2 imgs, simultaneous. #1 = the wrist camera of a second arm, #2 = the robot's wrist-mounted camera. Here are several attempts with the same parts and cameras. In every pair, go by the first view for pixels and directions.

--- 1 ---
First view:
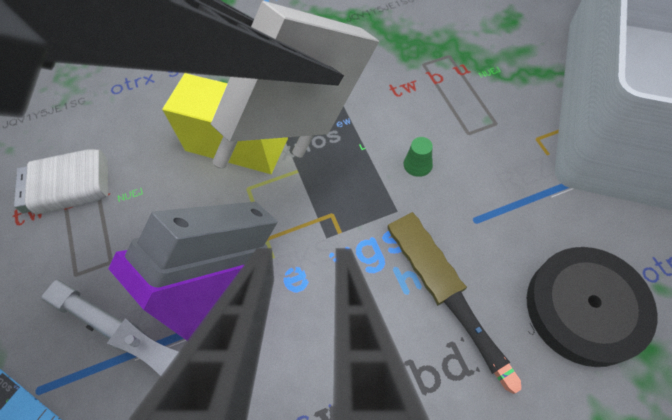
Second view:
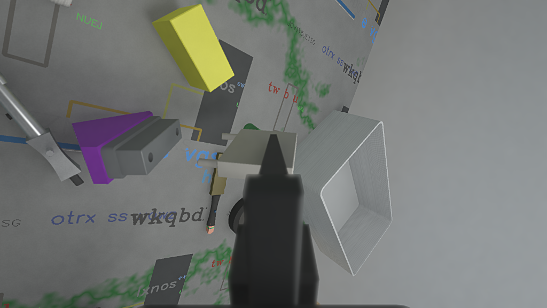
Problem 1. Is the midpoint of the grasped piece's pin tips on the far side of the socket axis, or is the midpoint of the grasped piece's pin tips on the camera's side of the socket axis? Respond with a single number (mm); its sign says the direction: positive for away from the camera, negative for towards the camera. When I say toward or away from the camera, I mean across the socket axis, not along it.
-2
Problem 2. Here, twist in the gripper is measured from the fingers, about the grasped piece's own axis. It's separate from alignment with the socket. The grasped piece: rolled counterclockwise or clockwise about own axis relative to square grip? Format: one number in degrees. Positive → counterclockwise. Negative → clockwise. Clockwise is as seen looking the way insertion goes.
0
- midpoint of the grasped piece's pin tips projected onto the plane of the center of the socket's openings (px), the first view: [227, 221]

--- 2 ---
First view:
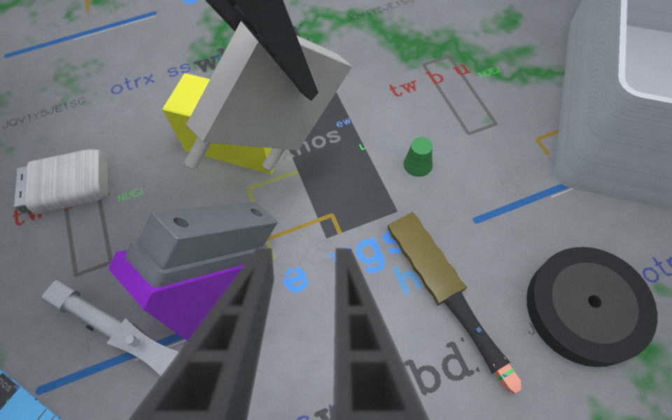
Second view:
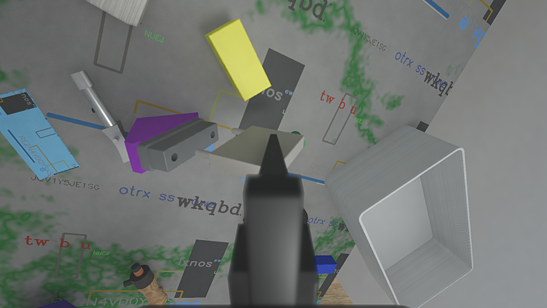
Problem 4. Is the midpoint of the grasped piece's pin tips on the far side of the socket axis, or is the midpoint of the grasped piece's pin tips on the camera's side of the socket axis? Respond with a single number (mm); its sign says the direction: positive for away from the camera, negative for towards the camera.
4
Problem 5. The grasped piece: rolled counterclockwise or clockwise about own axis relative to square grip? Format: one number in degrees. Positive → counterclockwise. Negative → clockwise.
0
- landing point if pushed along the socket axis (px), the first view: [211, 206]
